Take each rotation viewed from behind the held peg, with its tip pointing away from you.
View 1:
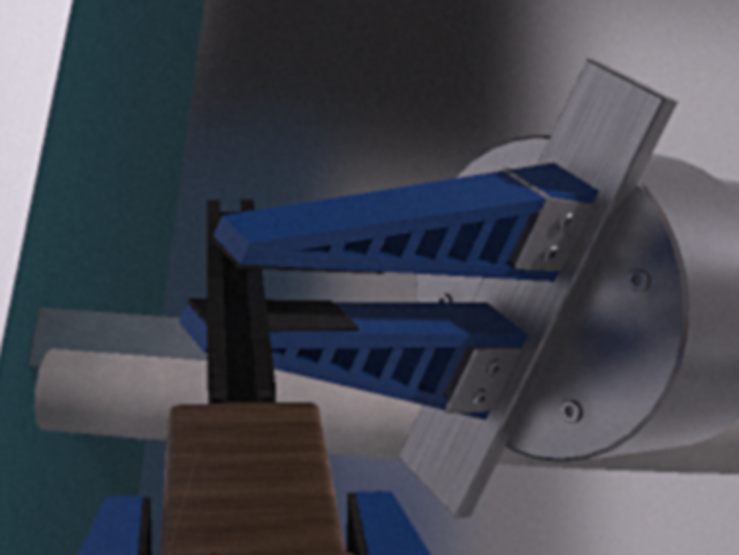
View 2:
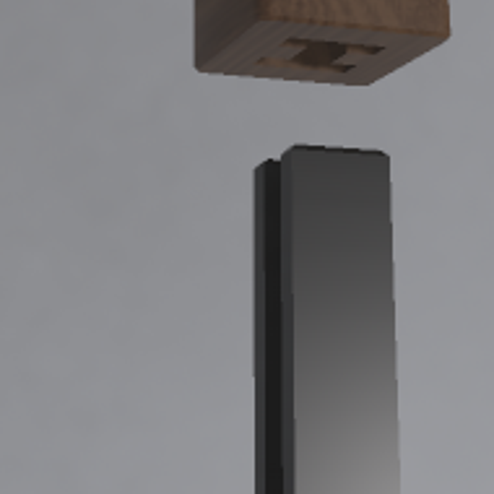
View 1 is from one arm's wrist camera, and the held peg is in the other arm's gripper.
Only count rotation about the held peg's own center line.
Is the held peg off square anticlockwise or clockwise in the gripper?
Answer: Clockwise
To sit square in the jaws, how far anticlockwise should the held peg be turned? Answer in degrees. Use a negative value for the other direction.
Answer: 21.3
